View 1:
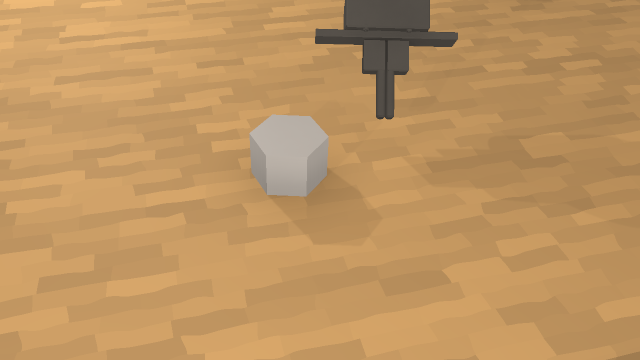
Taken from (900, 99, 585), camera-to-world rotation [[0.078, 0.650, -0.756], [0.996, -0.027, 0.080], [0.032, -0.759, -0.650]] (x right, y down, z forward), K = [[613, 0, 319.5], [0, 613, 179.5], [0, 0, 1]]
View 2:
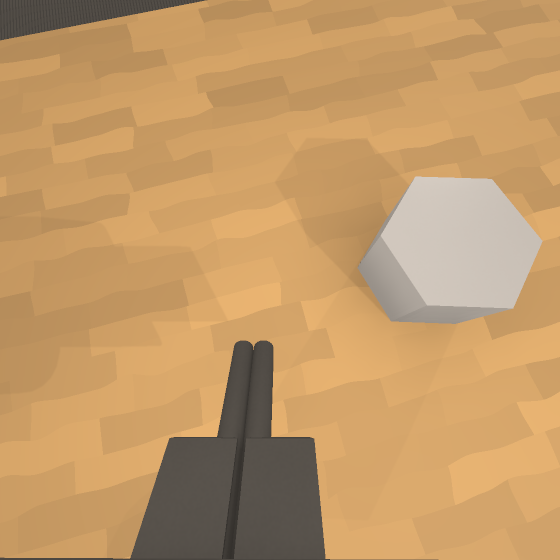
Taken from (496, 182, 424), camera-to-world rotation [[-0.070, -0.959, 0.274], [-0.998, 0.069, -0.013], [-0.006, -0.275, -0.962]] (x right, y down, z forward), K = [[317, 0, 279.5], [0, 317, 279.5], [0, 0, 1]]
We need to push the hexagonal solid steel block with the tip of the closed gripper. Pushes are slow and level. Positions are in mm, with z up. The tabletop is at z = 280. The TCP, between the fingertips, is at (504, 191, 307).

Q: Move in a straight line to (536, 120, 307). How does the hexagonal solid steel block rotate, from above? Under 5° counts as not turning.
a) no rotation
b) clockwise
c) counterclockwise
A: a
